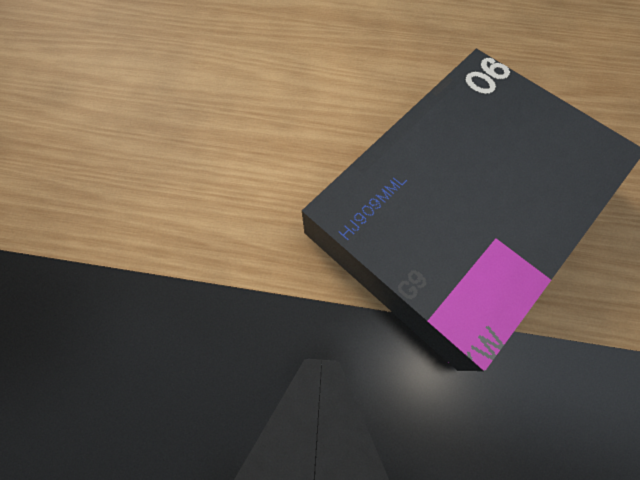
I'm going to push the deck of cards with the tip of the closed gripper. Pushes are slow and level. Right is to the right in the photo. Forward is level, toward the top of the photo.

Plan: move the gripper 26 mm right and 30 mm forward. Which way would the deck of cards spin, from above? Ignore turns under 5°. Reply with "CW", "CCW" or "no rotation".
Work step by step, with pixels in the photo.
The push goes from (321, 366) to (403, 265).
In the photo, it goes mostly up.
The center of mass is at (467, 193). Projected to the push's height, it's at (473, 186).
The push's line passes through the center of mass.
Pushing up, through the center of mass, slides it with almost no turn.
Answer: no rotation
